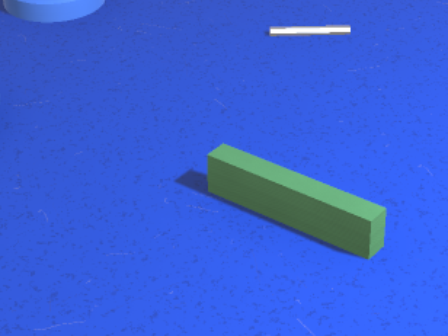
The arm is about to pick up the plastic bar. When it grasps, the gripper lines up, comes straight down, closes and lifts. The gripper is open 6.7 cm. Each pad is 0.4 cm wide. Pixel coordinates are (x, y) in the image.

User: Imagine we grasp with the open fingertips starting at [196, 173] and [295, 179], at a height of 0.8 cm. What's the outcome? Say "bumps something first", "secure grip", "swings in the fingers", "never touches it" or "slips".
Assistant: slips
